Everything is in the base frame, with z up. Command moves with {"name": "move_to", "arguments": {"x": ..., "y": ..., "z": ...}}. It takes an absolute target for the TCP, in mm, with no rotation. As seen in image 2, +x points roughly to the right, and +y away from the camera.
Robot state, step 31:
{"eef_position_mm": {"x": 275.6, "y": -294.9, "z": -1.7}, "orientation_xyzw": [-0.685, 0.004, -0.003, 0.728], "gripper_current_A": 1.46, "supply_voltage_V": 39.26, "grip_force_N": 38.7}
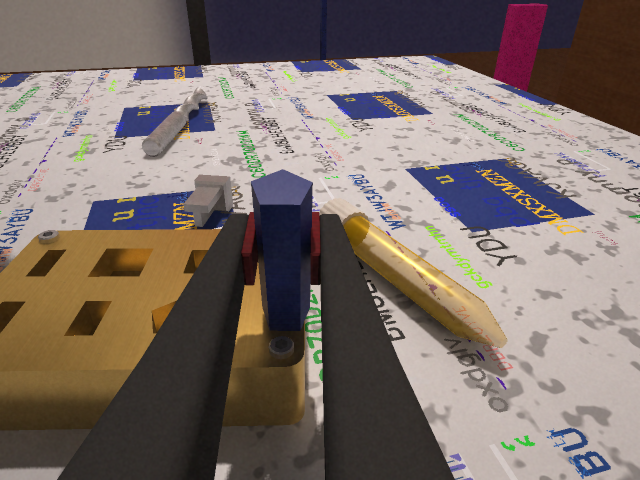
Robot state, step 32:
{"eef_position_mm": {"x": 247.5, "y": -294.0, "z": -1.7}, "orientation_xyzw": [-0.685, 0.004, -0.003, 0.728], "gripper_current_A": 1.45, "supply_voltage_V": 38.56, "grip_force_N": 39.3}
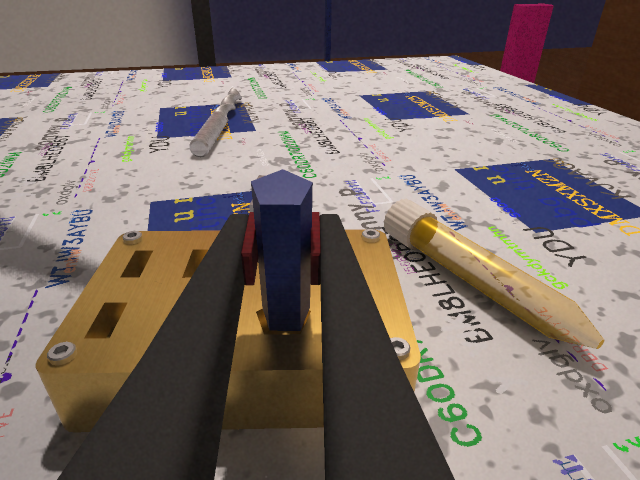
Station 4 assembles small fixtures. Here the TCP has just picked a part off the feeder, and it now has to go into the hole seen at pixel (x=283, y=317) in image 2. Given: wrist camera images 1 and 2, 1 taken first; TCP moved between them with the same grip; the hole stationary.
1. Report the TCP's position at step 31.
{"x": 275.6, "y": -294.9, "z": -1.7}
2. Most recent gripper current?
1.45 A
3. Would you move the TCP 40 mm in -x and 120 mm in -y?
{"name": "move_to", "arguments": {"x": 207.5, "y": -414.0, "z": -1.7}}
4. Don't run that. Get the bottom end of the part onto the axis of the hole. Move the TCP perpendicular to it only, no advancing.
{"name": "move_to", "arguments": {"x": 246.8, "y": -294.0, "z": -1.7}}
